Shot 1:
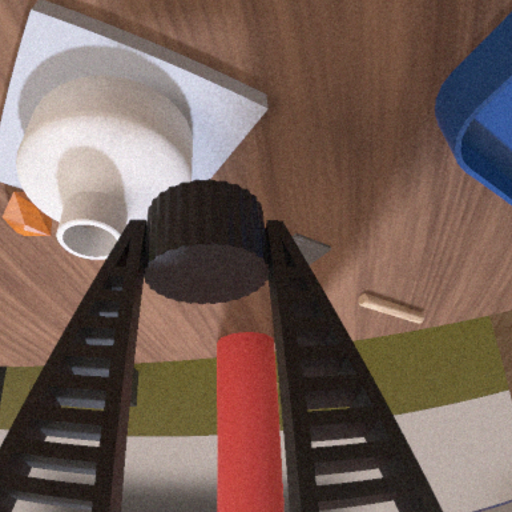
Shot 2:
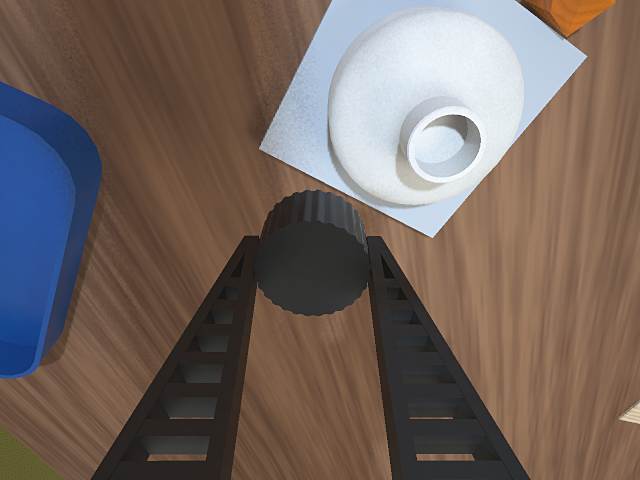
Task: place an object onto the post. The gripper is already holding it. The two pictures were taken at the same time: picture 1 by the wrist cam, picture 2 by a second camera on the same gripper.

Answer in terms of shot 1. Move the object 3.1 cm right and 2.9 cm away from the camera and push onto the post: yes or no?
No. That move goes the wrong way. Move the object 3.1 cm left and 2.9 cm away from the camera. Then guide it straight on.
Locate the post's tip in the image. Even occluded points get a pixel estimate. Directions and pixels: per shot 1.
(89, 241)
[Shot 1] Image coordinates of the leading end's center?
(205, 217)
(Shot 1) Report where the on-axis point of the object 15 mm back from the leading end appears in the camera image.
(206, 270)
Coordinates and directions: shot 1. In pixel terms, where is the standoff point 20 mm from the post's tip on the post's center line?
(79, 299)
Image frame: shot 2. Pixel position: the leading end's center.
(314, 236)
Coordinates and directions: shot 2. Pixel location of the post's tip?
(447, 147)
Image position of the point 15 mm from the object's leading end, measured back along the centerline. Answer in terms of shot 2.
(312, 267)
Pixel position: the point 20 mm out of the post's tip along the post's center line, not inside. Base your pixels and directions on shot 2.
(472, 178)
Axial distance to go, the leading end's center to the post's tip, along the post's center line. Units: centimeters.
0.8 cm
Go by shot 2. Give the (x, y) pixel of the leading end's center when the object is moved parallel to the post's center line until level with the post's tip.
(314, 221)
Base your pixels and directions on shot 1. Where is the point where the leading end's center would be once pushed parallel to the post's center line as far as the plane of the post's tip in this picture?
(205, 191)
